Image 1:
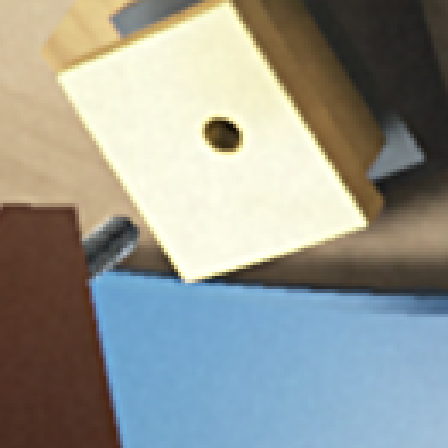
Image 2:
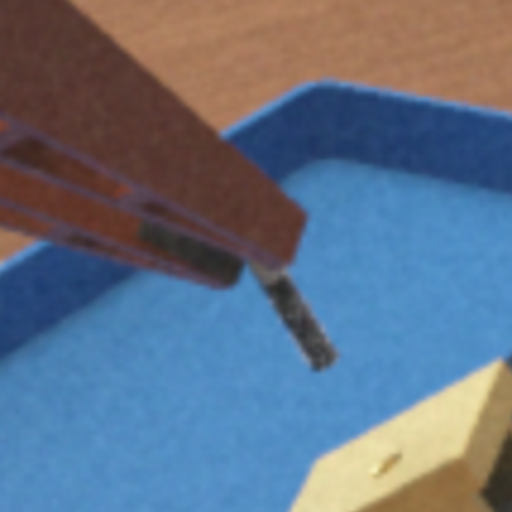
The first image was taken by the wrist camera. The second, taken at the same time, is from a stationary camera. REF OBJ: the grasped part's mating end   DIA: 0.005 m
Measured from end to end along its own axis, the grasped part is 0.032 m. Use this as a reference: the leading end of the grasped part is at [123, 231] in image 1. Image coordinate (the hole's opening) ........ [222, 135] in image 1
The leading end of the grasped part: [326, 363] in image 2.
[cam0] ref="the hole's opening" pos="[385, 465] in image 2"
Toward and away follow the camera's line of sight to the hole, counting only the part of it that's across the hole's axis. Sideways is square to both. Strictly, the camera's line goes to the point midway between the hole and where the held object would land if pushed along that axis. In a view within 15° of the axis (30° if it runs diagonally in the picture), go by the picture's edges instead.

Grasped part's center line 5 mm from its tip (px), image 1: [105, 245]
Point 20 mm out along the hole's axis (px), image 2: [308, 360]
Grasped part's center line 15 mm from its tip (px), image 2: [276, 283]
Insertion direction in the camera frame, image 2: [0.59, 0.76, 0.27]
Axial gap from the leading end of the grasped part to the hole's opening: 15.7 mm
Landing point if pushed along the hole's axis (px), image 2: [385, 443]
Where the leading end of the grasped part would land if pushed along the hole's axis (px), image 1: [177, 174]
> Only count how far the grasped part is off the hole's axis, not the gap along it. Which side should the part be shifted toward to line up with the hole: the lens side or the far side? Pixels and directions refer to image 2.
the lens side
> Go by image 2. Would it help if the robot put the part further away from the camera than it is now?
No
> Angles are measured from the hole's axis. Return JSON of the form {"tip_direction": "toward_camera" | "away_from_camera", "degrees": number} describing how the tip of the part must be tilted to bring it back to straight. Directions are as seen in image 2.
{"tip_direction": "toward_camera", "degrees": 8}
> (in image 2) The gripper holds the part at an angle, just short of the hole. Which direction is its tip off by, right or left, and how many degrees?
Left, 4 degrees
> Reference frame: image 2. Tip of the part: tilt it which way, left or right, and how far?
4° to the right
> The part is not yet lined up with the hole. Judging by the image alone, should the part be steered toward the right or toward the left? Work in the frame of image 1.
Toward the right
